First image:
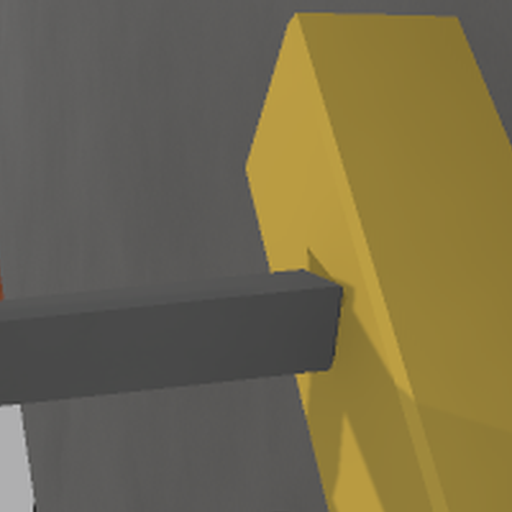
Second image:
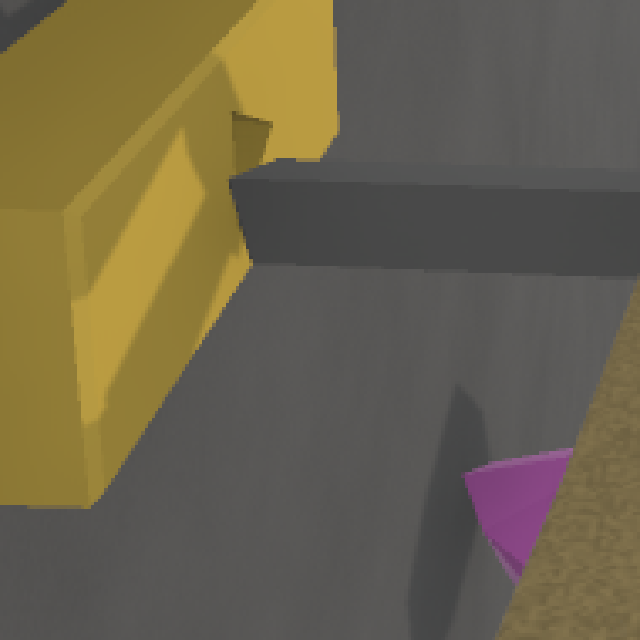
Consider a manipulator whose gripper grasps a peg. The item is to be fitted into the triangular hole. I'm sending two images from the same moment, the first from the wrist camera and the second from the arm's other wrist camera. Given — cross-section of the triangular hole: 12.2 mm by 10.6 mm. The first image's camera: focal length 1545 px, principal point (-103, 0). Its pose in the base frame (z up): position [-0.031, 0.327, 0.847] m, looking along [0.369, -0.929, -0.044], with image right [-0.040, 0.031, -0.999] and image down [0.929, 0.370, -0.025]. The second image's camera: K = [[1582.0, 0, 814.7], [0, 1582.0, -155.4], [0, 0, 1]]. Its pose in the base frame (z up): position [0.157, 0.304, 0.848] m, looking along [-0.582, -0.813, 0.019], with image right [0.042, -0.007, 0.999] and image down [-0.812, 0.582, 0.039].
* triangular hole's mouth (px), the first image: (323, 306)
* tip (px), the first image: (329, 307)
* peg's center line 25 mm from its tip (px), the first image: (61, 335)
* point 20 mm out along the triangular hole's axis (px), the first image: (112, 302)
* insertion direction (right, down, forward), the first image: [1.00, 0.03, 0.04]
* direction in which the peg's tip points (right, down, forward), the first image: [0.99, -0.09, 0.08]
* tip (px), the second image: (248, 199)
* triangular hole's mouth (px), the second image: (248, 156)
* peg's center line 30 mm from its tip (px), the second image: (575, 211)
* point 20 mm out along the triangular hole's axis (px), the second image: (468, 163)
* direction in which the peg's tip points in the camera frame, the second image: [-1.00, -0.01, 0.10]
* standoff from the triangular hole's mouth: 0.7 mm
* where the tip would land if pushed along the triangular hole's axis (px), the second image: (241, 199)
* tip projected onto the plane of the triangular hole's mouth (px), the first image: (336, 307)

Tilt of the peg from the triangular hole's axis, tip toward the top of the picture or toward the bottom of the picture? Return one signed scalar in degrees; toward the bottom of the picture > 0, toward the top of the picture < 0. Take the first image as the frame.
-7

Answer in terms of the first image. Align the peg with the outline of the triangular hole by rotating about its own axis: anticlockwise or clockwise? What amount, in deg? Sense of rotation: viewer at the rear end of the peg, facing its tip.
clockwise, 13°

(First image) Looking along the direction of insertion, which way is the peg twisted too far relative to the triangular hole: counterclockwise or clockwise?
counterclockwise

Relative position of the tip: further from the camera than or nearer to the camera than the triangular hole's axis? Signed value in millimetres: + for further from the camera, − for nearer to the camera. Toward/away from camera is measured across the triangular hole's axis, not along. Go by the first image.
-3.9

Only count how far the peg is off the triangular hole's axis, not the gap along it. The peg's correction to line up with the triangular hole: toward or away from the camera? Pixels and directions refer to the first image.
Away

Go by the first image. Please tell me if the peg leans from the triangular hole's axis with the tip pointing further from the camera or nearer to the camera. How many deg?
further, 1°

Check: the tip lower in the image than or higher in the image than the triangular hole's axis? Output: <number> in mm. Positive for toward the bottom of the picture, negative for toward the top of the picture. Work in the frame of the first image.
0.1

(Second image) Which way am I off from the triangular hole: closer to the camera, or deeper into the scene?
Closer to the camera.

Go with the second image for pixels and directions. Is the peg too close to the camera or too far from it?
Too close

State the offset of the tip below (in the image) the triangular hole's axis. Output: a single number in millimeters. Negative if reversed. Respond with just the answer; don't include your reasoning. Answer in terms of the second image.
3.8
